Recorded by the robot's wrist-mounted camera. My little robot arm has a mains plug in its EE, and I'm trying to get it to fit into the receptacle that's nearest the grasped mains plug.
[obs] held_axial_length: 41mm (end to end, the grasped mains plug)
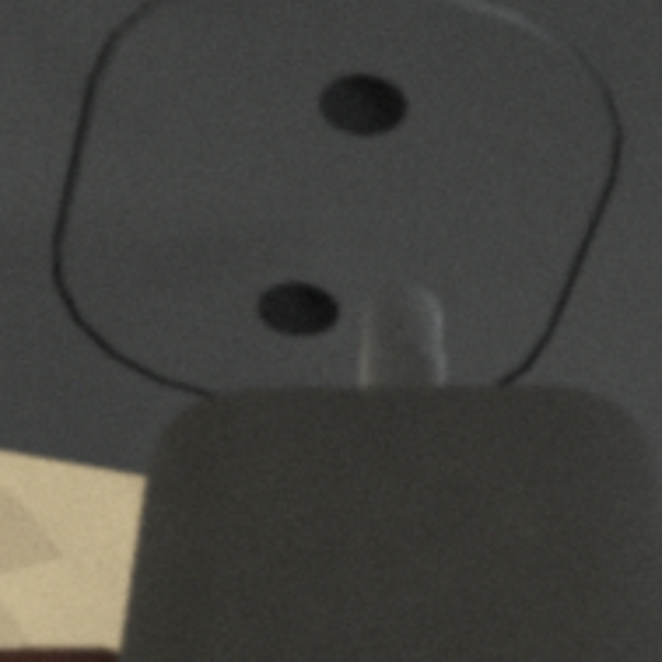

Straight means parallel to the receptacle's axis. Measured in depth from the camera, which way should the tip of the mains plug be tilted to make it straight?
Toward the camera

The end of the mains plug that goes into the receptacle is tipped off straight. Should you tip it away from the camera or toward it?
toward

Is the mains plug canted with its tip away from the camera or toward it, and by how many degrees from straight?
Tip away from the camera, 20.0°

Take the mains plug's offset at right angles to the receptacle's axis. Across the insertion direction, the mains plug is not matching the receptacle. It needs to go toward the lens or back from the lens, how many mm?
Toward the lens, 4.5 mm.

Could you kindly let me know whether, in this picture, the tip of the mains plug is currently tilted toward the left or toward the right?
The tip is tilted toward the left.

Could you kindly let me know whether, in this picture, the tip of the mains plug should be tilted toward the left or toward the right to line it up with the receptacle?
The tip should be tilted toward the right.

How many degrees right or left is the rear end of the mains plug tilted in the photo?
1.9° right.

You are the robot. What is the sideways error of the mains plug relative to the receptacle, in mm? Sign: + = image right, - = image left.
+5.5 mm

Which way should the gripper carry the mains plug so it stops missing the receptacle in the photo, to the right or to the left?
It should carry it to the left.

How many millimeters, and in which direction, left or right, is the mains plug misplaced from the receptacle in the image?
5.5 mm, right

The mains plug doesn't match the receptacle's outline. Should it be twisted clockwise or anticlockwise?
clockwise
